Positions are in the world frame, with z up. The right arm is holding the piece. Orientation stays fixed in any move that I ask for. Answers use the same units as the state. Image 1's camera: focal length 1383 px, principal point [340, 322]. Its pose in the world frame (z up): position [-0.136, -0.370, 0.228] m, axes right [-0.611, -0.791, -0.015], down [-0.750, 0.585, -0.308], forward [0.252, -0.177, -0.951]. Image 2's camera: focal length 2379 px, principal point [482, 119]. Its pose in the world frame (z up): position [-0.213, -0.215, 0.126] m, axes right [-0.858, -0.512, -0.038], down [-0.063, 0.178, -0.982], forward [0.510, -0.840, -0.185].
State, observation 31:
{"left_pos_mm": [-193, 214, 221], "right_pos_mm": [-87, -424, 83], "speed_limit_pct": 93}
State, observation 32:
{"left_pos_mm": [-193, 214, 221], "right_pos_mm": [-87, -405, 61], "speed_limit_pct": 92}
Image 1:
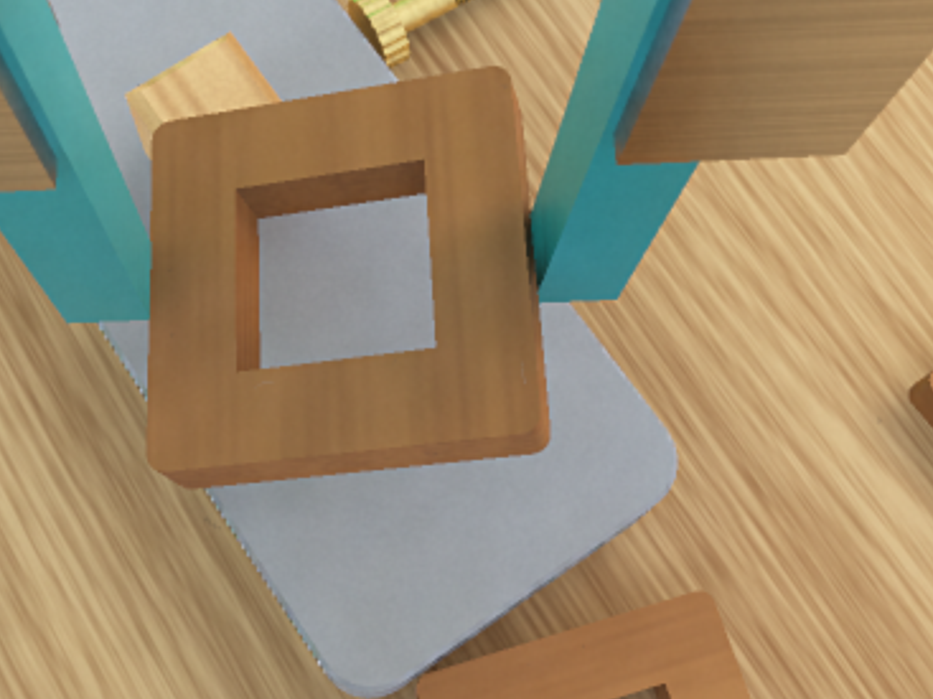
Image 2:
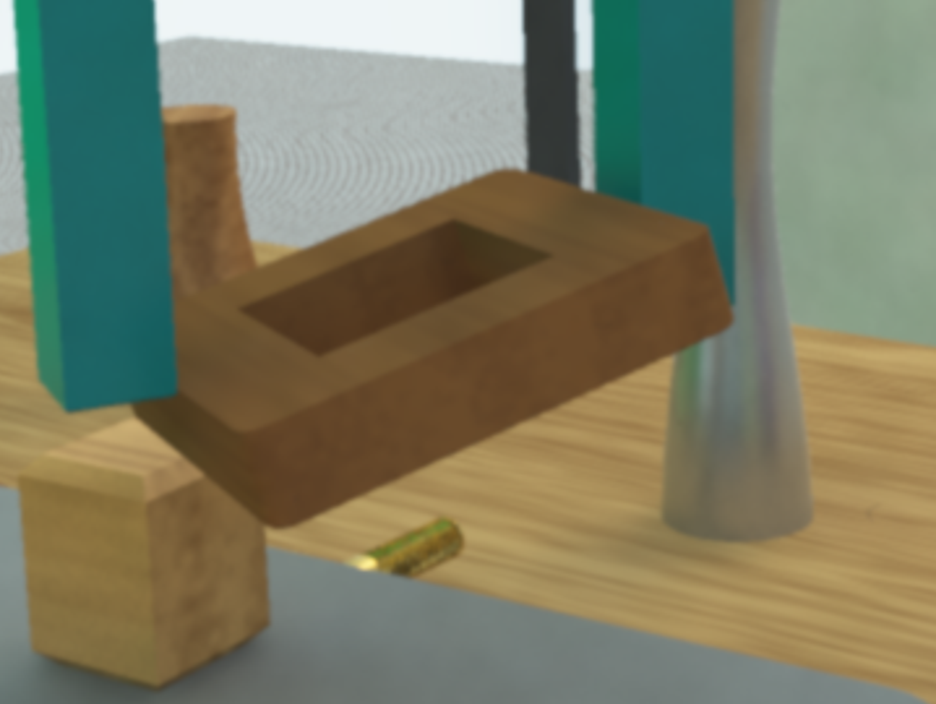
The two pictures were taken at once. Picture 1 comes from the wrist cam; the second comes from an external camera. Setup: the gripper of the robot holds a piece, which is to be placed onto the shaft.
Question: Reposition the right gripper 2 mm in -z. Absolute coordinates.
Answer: [-87, -405, 59]
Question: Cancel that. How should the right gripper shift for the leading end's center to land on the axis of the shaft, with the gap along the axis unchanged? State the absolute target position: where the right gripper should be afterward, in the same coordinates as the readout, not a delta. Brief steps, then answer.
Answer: Now at [-87, -405, 61]
Move by [40, -5, 0]
x: -87 + 40 = -47
y: -405 - 5 = -410
z: 61 + 0 = 61
Final answer: [-47, -410, 61]
